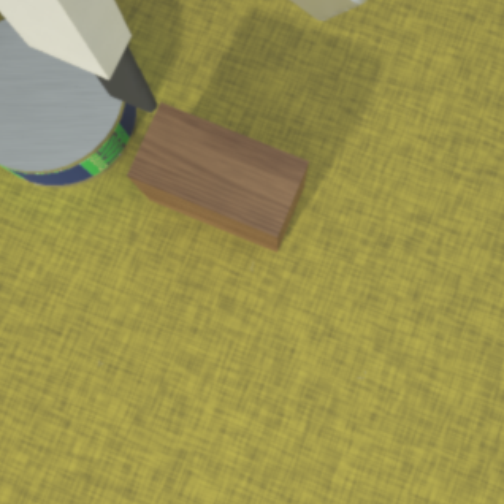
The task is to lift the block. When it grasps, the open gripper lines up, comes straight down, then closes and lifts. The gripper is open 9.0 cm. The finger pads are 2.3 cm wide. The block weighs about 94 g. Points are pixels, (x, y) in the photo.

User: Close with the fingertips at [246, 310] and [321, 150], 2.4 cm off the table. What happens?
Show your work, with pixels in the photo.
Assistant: Way in: clear.
The fingers overlap it by 3.0 cm from their tips.
Width at the pads: 3.8 cm
Once gripped, the pads press on it head-on.
Weight: about 94 g
Center of mass: [222, 182], 3.5 cm horizontally from the middle of where it's gripped
The pads can hold that.
Answer: It's held firmly, and lifts cleanly.
